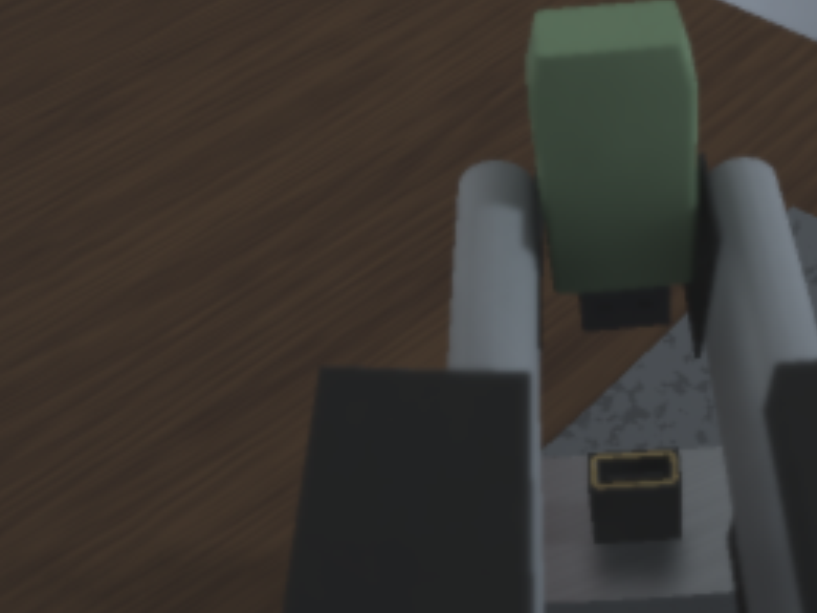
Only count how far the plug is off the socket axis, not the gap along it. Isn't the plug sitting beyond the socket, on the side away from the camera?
No
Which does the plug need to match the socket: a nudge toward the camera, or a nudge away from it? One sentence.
It needs a nudge away from the camera.
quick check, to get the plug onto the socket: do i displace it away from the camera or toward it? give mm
away from the camera, 3 mm
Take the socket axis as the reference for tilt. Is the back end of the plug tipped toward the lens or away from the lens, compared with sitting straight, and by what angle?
Toward the lens, 5°
